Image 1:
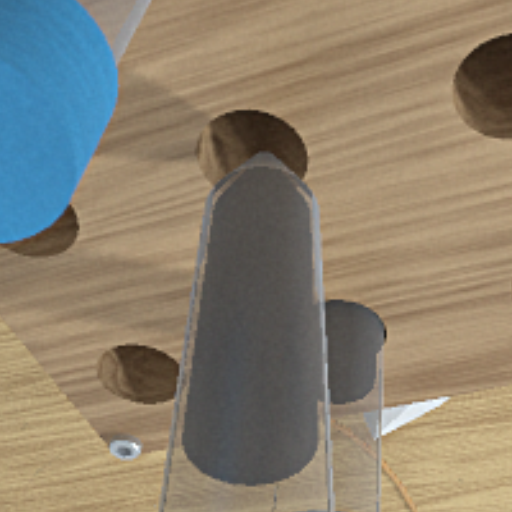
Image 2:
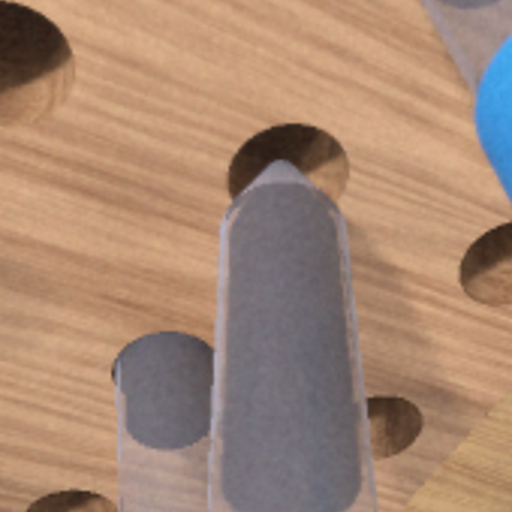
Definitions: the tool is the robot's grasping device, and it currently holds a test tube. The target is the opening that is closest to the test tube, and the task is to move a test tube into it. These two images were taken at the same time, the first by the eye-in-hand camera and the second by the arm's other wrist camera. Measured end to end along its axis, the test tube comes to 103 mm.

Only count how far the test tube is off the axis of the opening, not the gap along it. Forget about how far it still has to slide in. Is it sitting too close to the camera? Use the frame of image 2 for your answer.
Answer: Yes
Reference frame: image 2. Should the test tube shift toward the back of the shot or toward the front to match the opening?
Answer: Toward the back
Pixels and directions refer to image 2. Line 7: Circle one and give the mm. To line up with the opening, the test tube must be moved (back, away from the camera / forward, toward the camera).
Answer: Back, away from the camera, 1.9 mm
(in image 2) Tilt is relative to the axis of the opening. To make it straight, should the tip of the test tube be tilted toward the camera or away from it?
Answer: The tip should be tilted 3° toward the camera.
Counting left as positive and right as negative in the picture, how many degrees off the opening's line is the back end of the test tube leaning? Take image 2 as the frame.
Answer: 7°
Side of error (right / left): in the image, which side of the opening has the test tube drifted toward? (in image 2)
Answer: Left
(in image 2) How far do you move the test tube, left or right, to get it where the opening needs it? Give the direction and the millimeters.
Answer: 0.9 mm right
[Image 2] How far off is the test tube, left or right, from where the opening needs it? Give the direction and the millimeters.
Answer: 0.9 mm left
